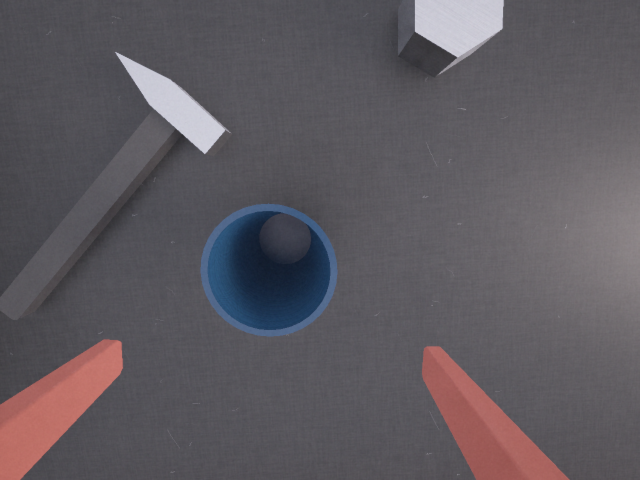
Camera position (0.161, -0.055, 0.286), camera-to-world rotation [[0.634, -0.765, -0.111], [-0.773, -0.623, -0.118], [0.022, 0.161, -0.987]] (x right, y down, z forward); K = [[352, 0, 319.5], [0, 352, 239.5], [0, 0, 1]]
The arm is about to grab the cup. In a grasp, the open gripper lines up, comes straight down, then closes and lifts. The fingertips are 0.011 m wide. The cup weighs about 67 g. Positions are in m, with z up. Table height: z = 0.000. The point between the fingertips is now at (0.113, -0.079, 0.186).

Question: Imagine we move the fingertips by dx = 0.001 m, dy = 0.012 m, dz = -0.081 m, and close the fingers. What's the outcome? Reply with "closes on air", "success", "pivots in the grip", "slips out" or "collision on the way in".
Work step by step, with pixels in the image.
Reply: Open fingertips: (185, 265) and (359, 269)
Their height above the table: 0.105 m
Way in: clear.
The fingers overlap it by 0.006 m from their tips.
Width at the pads: 0.068 m
Once gripped, the pads press on it head-on.
Weight: about 67 g
Center of mass: (279, 250), 0.001 m horizontally from the middle of where it's gripped
The pads can hold that.
Answer: success

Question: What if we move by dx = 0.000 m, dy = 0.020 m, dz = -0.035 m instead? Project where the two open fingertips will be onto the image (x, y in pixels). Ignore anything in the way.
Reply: (126, 281) and (358, 287)

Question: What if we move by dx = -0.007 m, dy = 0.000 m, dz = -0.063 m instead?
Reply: (183, 302) and (373, 306)

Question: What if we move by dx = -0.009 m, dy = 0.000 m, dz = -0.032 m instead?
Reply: (152, 332) and (382, 337)
